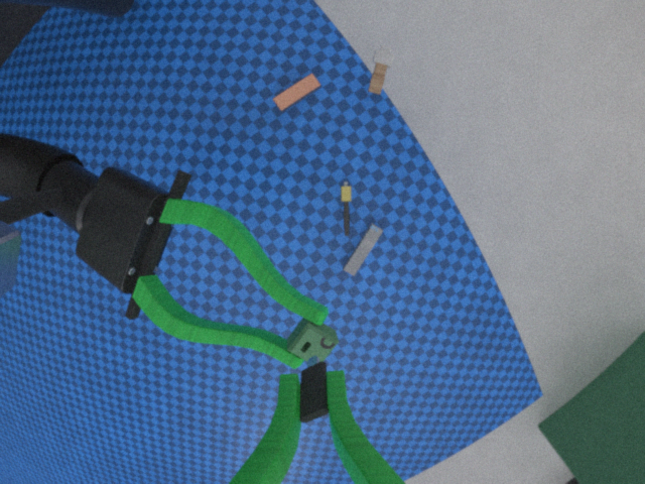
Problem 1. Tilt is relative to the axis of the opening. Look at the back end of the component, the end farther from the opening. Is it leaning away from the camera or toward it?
Away
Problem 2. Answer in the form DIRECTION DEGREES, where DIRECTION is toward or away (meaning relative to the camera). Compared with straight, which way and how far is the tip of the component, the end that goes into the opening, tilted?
toward 14
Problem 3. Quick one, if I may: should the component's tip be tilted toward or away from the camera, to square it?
Away
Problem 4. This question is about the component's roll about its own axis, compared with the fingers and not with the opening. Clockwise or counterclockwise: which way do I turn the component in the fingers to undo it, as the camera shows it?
clockwise
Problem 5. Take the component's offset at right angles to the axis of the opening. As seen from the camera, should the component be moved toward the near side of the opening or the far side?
far
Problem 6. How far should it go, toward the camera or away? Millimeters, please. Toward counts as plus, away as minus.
-3 mm
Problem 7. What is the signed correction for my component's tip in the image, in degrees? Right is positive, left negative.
-5°
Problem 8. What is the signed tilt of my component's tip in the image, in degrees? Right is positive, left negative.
5°
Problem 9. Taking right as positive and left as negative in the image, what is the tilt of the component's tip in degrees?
5°
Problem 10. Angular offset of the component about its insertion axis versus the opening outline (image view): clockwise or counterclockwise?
clockwise
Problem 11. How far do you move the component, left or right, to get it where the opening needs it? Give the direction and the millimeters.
3 mm left
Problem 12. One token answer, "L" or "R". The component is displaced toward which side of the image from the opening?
R
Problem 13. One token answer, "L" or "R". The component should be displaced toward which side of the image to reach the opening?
L
